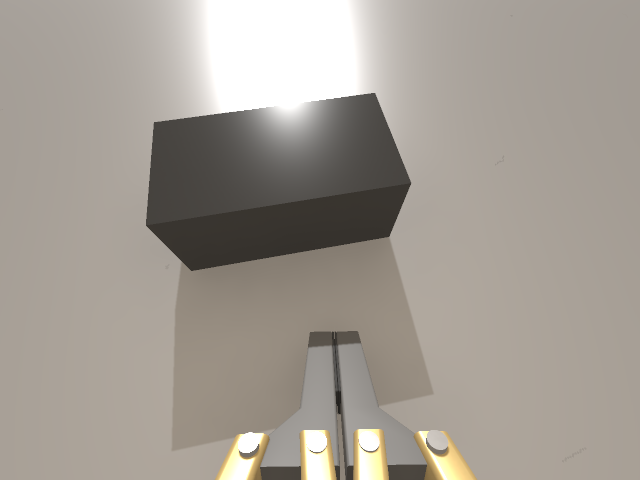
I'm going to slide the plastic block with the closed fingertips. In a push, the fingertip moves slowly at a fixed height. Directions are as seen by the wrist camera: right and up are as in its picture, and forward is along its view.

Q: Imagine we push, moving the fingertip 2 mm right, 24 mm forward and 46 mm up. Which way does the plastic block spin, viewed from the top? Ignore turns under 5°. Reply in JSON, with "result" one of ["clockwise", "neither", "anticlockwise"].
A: {"result": "anticlockwise"}

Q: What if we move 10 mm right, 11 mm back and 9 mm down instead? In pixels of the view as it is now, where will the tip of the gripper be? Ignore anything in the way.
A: (368, 382)

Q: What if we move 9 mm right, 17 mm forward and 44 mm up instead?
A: (355, 219)

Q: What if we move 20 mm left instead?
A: (276, 342)
